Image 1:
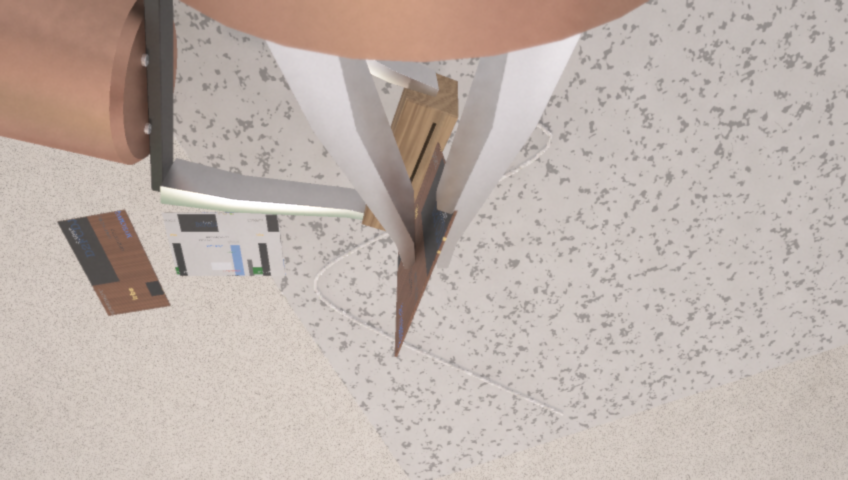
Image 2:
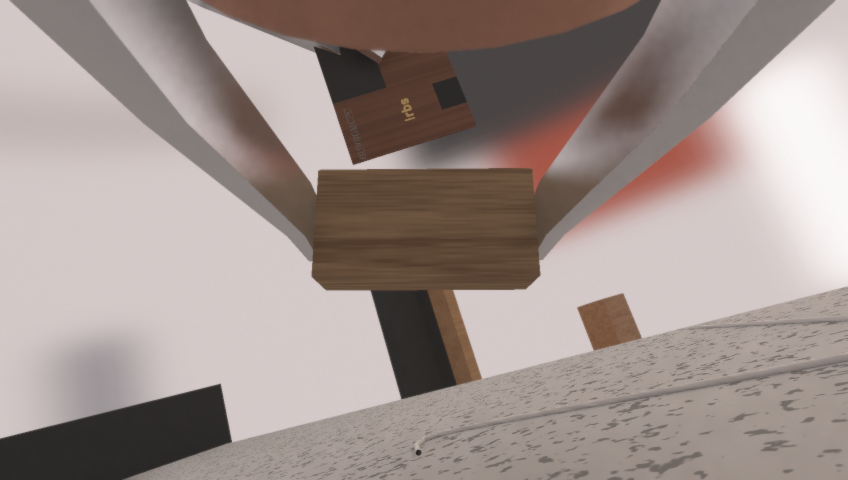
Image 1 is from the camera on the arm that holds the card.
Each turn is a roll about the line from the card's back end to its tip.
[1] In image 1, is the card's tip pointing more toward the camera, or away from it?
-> away

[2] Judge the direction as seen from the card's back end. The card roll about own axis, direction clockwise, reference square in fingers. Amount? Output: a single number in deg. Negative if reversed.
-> 21

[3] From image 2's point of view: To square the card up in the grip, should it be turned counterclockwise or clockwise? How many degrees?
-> 21° clockwise
